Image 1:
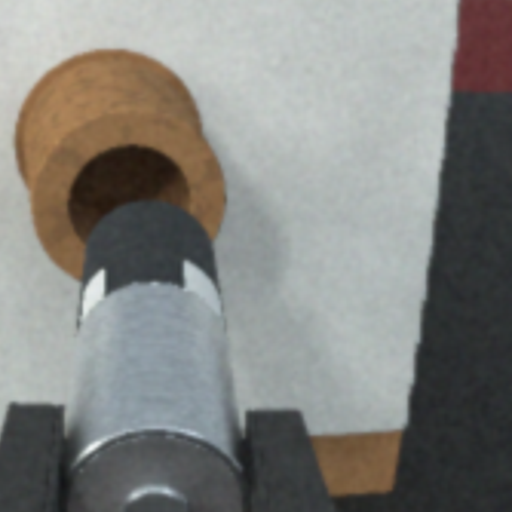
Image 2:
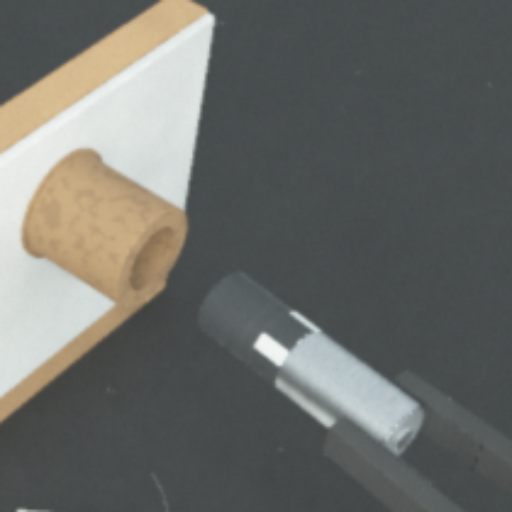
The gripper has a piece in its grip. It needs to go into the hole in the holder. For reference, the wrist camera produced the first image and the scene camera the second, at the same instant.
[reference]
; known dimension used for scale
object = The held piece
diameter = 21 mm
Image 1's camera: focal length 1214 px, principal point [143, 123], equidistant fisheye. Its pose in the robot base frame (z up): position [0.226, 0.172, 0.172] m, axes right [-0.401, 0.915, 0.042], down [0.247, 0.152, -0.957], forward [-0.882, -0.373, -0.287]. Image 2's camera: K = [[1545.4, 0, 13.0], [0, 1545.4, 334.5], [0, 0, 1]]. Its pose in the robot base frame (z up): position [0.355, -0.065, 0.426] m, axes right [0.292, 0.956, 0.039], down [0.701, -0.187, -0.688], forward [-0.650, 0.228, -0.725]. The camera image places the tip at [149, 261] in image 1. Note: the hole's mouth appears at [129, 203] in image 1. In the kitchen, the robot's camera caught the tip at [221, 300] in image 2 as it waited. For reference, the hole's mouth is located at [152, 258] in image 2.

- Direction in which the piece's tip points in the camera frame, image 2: [-0.65, -0.56, 0.51]
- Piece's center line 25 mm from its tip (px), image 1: [151, 329]
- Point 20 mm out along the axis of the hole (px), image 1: [143, 246]
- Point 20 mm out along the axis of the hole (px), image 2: [203, 290]
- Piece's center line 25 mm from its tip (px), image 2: [282, 346]
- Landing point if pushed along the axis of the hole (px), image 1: [129, 202]
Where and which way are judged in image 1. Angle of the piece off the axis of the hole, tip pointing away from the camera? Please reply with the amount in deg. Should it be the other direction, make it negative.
3
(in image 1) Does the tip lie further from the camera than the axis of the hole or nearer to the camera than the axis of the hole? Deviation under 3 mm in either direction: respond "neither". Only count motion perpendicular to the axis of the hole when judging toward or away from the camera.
neither
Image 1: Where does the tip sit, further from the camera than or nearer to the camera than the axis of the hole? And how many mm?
Nearer, 0.2 mm
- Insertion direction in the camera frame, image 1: [-0.13, -0.29, 0.95]
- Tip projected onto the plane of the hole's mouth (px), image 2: [152, 257]
